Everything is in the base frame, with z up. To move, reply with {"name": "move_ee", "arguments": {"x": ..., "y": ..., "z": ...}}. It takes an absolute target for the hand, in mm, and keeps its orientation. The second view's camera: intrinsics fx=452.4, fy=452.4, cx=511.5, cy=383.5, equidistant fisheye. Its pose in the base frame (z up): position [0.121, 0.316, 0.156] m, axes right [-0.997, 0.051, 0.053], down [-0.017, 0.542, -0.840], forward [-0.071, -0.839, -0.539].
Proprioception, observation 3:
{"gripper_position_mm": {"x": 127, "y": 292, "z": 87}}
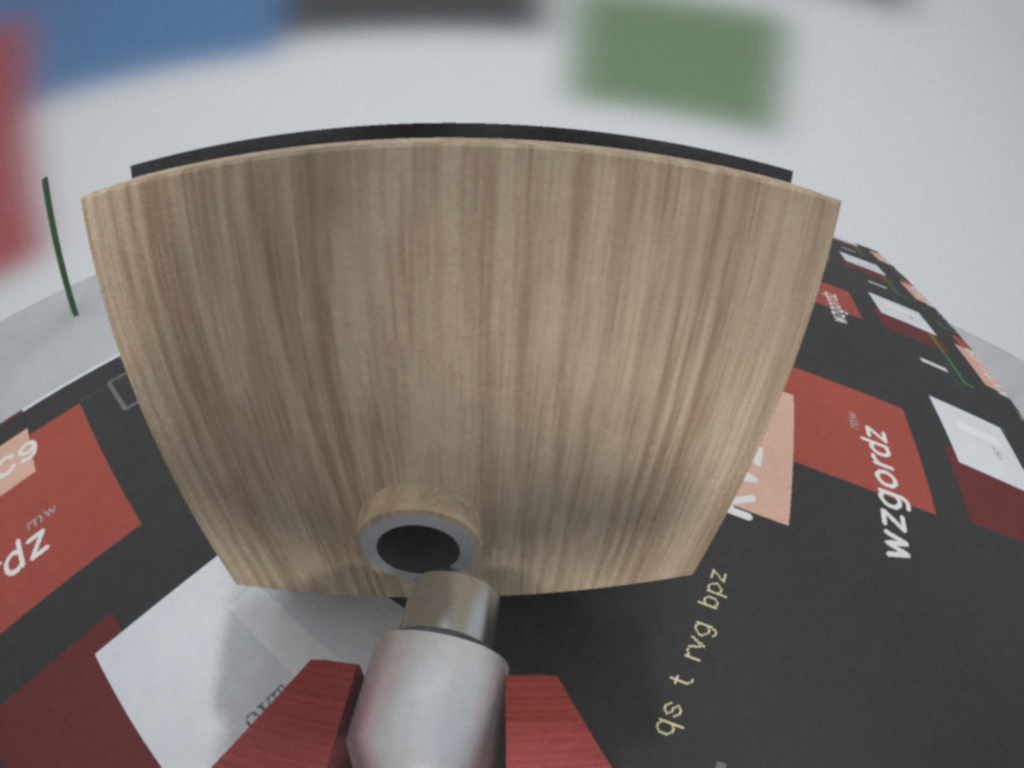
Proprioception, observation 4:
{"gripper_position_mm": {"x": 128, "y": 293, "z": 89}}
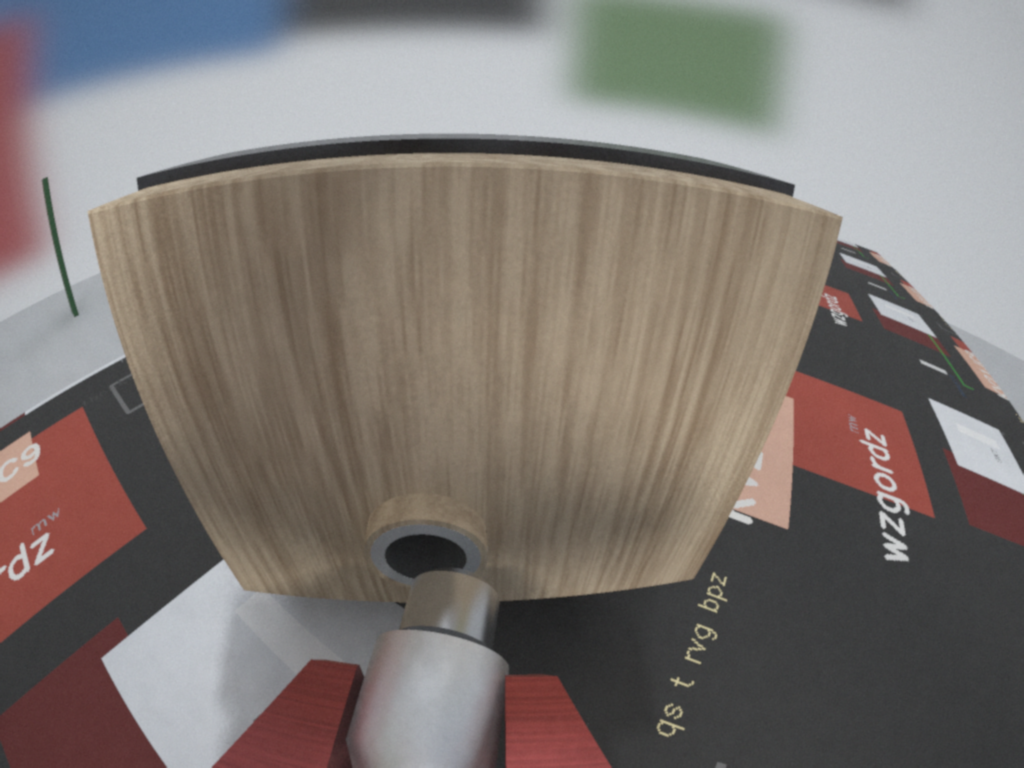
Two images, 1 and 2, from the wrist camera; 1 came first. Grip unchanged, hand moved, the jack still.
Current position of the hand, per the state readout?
{"x": 128, "y": 293, "z": 89}
